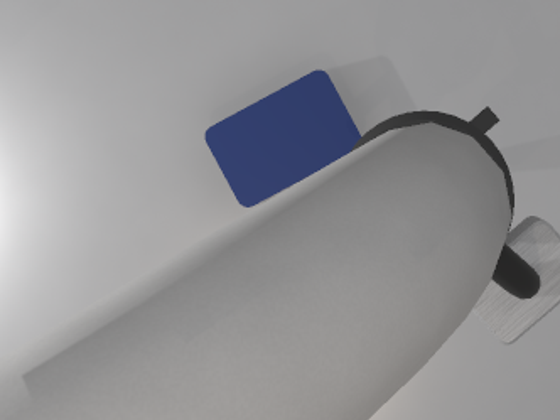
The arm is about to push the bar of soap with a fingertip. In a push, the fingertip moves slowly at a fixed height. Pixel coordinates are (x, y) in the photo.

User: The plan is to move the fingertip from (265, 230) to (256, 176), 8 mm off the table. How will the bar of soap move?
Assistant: It slides, and turns clockwise by about 20° (seen from above).
